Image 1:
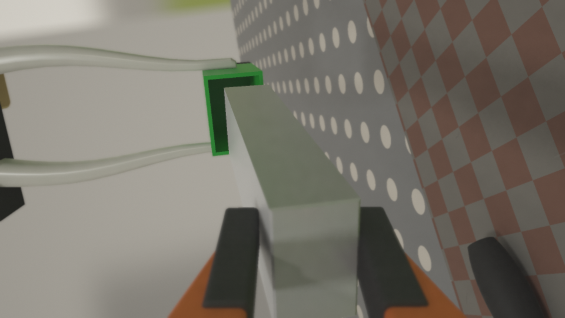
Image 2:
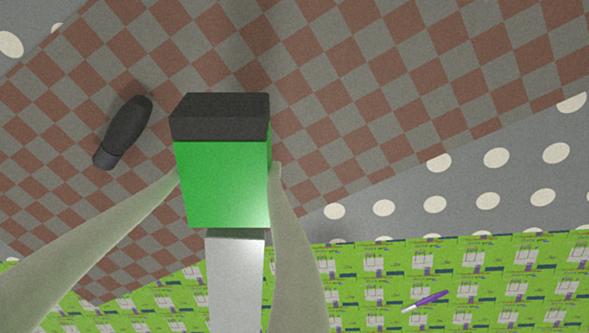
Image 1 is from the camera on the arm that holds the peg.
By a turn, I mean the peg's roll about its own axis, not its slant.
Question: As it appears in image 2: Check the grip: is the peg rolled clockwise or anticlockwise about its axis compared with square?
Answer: clockwise
